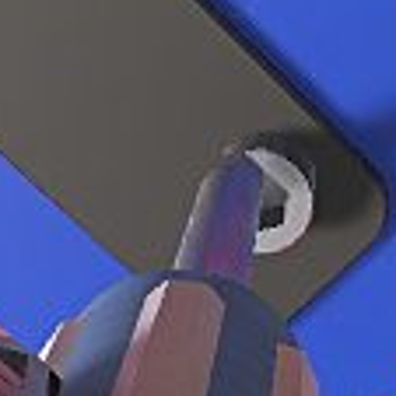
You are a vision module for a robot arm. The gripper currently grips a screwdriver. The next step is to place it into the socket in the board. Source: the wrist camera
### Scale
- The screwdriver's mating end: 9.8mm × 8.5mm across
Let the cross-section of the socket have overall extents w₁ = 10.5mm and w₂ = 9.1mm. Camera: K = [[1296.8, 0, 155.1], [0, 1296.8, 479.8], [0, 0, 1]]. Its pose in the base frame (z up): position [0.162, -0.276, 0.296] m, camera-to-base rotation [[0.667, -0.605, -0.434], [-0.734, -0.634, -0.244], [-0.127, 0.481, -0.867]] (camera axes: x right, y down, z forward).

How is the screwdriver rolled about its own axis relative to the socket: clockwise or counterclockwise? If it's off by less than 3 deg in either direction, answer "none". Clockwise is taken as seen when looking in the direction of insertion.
none
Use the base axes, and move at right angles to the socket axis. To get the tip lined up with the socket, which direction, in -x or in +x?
-x
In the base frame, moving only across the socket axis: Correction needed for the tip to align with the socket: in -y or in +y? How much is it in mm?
-y, 7 mm
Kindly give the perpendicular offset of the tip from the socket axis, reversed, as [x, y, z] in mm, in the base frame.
[-2.5, -7.3, 0.0]
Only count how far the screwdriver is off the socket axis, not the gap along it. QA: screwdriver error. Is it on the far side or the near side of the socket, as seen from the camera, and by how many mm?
Near side, 6 mm
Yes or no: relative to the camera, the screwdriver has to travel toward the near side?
No
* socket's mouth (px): [260, 203]
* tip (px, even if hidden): [235, 179]
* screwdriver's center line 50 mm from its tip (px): [207, 290]
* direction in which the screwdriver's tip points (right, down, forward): [0.12, -0.48, 0.87]
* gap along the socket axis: 10 mm
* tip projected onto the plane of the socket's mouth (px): [239, 162]
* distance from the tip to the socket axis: 8 mm
